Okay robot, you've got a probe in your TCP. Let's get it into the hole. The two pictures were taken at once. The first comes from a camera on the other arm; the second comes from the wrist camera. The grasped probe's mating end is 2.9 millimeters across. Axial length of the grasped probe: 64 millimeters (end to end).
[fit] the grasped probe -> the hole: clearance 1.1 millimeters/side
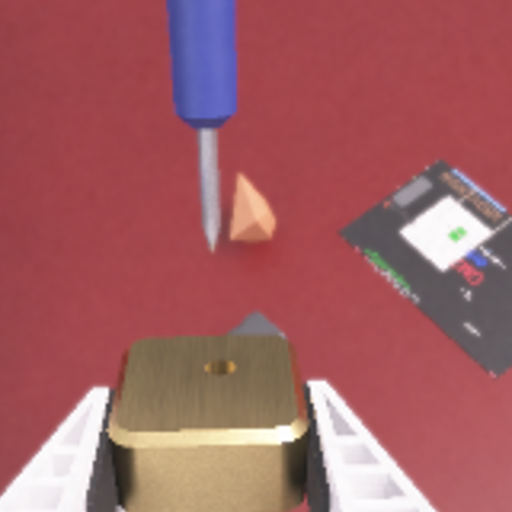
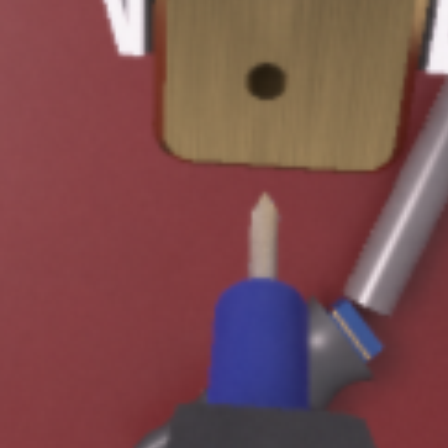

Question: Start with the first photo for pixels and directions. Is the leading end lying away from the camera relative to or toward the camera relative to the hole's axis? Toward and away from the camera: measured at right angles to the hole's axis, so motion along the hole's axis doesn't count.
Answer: away
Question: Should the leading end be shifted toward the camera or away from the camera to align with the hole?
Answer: toward
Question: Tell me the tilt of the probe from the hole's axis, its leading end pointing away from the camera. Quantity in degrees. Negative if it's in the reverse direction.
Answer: 1
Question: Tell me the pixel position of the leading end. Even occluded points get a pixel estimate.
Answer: (212, 250)
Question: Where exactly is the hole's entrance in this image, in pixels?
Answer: (220, 367)
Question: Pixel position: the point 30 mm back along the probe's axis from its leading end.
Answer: (202, 46)
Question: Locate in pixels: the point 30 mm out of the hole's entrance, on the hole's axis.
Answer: (213, 196)
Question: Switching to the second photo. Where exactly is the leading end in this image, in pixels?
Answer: (265, 194)
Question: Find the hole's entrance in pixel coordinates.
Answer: (266, 81)
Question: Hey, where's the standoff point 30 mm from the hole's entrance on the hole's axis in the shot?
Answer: (260, 223)
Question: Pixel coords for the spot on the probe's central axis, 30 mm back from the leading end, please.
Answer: (259, 372)
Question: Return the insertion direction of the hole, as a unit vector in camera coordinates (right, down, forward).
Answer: [0.05, -0.61, 0.79]
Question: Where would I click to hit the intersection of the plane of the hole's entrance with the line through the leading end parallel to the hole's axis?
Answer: (269, 103)
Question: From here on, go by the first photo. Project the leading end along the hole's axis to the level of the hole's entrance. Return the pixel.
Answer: (217, 359)
